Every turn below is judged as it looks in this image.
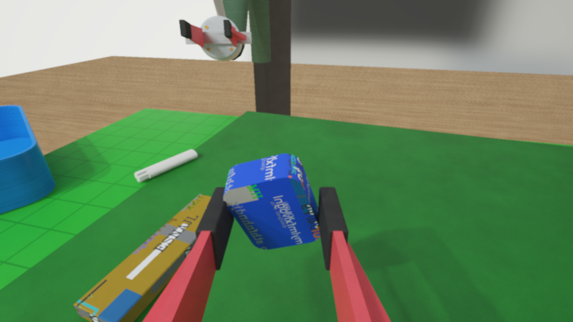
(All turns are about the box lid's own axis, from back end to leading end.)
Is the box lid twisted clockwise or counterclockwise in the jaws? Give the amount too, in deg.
counterclockwise, 17.2°
